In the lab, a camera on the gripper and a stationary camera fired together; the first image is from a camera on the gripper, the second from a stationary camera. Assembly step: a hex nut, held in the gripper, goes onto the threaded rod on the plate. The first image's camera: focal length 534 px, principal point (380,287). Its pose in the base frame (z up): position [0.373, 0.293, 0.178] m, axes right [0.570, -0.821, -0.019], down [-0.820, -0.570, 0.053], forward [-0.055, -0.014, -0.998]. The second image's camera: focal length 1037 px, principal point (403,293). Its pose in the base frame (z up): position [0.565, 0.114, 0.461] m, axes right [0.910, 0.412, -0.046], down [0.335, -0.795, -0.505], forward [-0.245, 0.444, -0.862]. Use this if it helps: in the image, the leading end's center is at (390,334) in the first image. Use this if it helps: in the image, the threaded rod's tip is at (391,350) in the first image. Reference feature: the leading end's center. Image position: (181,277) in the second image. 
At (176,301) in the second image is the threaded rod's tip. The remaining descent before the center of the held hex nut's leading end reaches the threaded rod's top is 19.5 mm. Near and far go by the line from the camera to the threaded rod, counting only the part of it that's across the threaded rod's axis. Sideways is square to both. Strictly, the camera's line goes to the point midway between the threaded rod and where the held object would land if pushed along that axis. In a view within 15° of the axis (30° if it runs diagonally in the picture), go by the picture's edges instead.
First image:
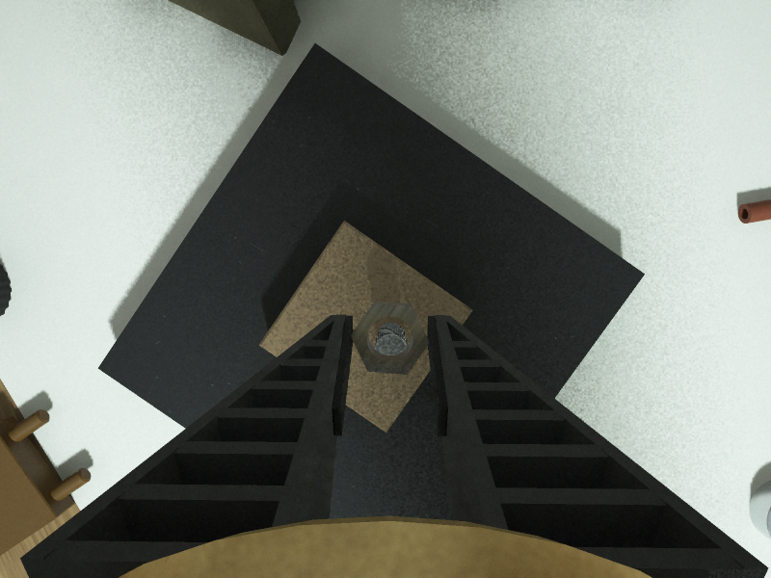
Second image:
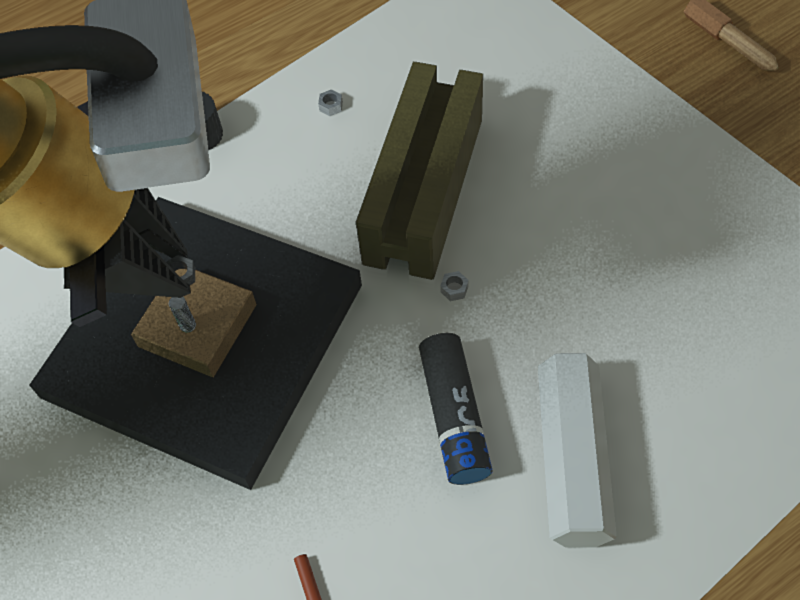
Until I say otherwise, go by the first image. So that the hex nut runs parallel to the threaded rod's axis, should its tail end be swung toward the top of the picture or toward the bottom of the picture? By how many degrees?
0°
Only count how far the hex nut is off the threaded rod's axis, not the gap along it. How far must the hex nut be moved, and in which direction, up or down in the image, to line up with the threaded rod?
6.7 mm down
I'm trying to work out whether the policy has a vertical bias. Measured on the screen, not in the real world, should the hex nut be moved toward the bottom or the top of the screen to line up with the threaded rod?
Bottom
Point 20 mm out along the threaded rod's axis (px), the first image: (391,367)
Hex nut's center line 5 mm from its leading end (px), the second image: (178,271)
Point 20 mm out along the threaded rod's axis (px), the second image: (166,279)
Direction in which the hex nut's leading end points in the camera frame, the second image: [0.05, 0.51, 0.86]
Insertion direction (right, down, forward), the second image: [0.05, 0.51, 0.86]
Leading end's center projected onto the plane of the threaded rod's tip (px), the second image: (191,298)
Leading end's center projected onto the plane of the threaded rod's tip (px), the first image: (390,322)
